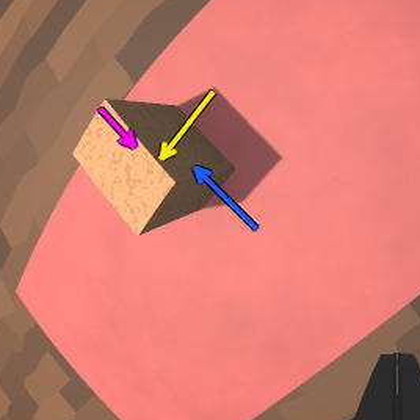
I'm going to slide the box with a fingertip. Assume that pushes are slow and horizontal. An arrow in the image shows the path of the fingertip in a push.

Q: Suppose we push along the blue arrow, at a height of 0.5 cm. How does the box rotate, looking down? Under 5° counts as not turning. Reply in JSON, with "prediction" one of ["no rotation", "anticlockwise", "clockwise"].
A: {"prediction": "no rotation"}
